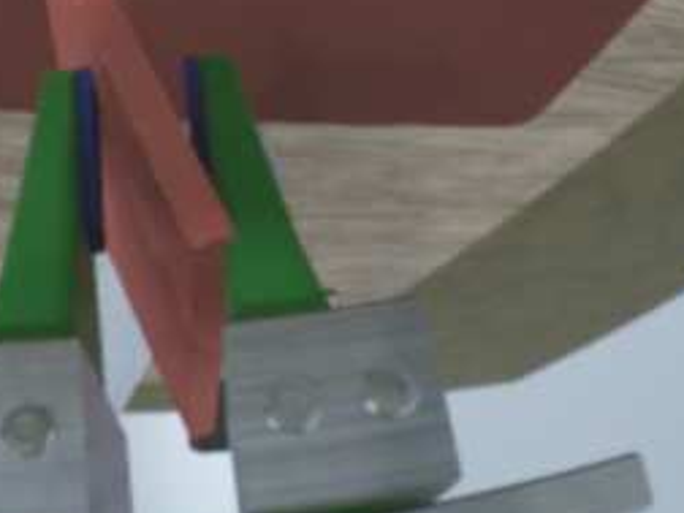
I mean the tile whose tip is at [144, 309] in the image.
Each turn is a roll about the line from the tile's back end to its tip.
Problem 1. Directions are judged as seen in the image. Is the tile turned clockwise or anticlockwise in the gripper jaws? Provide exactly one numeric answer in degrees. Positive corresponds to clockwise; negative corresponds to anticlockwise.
-18
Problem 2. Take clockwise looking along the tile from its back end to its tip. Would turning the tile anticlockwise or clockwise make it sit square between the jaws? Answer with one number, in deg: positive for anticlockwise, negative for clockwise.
-18
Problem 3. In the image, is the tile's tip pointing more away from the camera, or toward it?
away
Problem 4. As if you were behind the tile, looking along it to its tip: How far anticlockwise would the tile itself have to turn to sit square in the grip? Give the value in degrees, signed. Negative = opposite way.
-18
